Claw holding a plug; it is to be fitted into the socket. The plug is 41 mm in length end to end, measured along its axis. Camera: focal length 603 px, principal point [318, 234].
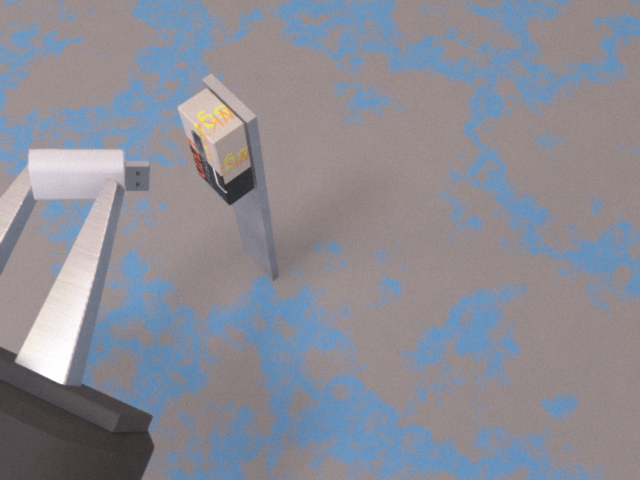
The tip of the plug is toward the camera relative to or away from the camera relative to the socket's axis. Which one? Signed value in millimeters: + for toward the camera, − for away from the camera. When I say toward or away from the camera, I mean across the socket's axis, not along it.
-1

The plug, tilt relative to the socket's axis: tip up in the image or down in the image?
down

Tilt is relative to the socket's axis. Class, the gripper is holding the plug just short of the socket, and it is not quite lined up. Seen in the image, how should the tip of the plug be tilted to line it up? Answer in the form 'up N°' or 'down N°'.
up 34°

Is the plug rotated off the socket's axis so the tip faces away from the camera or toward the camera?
toward

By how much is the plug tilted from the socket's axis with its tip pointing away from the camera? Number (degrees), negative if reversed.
-5

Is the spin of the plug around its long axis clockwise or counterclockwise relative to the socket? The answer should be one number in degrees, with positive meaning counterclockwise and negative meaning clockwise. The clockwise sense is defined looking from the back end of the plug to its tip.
4
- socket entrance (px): [198, 144]
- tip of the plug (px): [149, 174]
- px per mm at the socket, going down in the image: 2.6
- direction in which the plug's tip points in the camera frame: [0.95, -0.04, 0.32]
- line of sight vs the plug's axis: 87°
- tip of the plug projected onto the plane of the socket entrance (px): [196, 142]
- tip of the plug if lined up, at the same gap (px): [151, 177]
